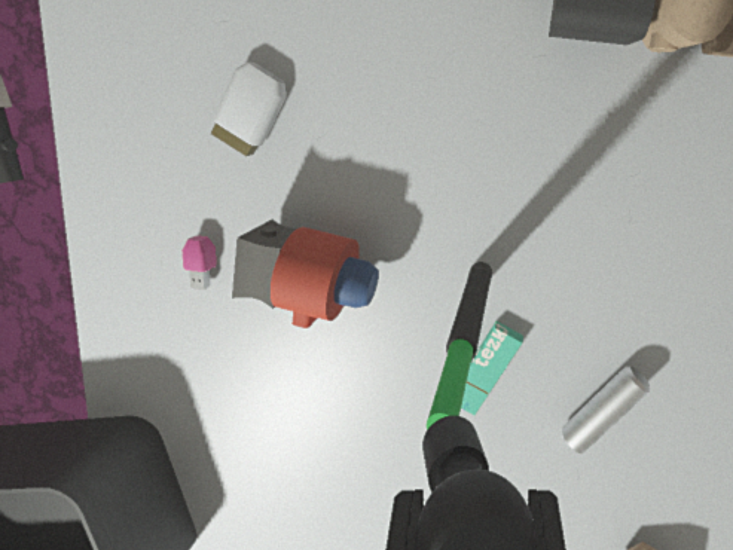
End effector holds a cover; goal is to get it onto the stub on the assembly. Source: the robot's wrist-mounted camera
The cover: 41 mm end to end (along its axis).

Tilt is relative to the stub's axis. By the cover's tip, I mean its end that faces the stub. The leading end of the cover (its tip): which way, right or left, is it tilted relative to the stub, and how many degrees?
Left, 16.7°
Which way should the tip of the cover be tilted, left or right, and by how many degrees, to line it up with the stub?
Right, 16.7 degrees
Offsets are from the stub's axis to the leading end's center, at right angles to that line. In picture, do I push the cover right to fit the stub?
No
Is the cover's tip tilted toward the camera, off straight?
No.
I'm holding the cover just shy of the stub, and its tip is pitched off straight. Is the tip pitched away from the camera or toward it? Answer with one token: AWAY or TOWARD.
AWAY
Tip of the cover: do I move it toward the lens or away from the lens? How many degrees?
Toward the lens, 12.0°
